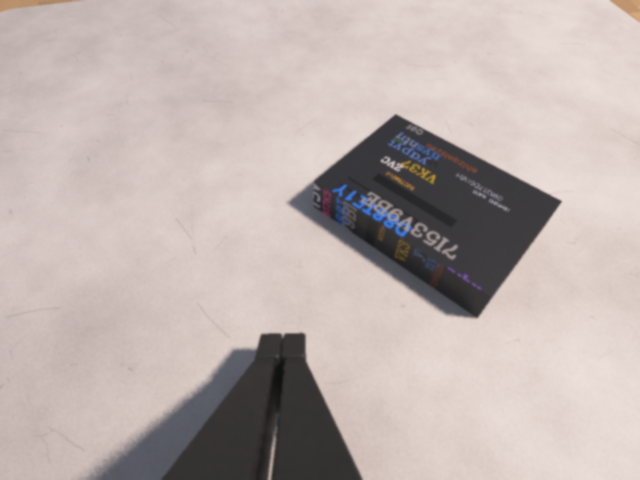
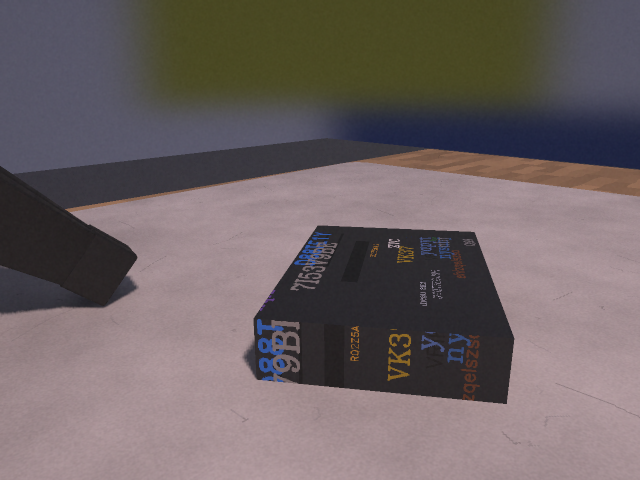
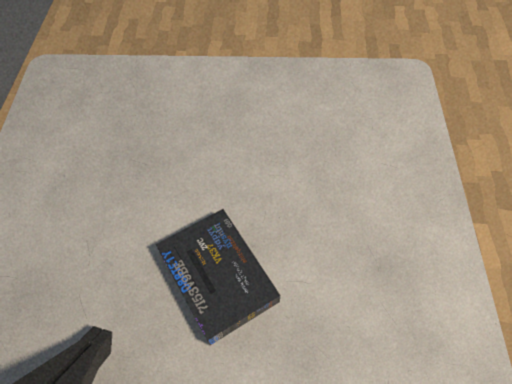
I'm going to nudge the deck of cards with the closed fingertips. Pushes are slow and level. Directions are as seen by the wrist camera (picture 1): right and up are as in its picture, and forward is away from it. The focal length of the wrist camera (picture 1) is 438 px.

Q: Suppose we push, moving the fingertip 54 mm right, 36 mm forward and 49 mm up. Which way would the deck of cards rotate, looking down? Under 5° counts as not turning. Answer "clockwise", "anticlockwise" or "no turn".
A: no turn
